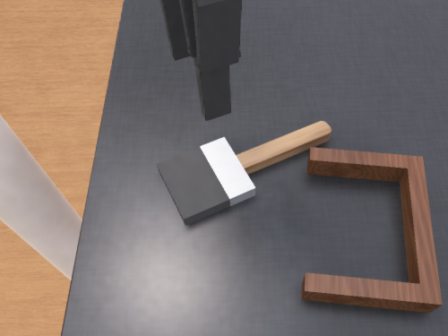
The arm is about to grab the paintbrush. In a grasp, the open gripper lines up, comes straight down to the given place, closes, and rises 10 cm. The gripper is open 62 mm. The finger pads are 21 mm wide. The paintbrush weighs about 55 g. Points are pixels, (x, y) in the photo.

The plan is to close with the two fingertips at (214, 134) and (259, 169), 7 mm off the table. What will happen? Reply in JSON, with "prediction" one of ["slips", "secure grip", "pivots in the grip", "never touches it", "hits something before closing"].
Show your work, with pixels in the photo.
Way in: clear.
The fingers overlap it by 6 mm from their tips.
Width at the pads: 50 mm
Once gripped, the pads press on it about 10° from head-on.
Weight: about 55 g
Center of mass: (232, 168), 15 mm horizontally from the middle of where it's gripped
The pads can hold that.
Answer: {"prediction": "secure grip"}
